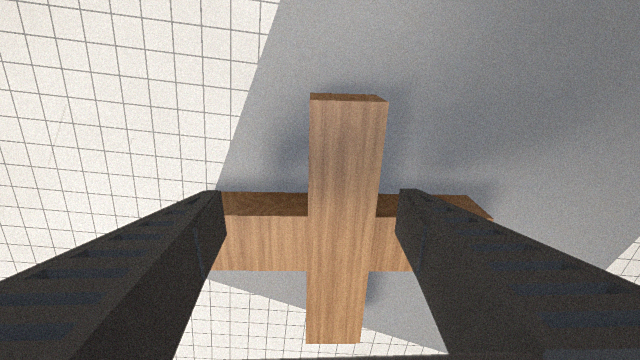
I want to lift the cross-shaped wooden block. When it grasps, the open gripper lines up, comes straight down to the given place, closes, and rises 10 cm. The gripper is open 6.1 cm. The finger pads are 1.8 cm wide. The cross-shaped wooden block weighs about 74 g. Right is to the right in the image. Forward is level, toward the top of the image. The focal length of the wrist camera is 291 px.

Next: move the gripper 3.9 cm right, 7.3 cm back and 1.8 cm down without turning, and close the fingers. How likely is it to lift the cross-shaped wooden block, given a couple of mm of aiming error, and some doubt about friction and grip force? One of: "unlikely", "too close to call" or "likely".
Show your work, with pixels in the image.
Open fingertips: [329, 319] and [447, 317]
Their height above the table: 1.3 cm
Way in: a finger hits the cross-shaped wooden block at [328, 343].
Answer: unlikely
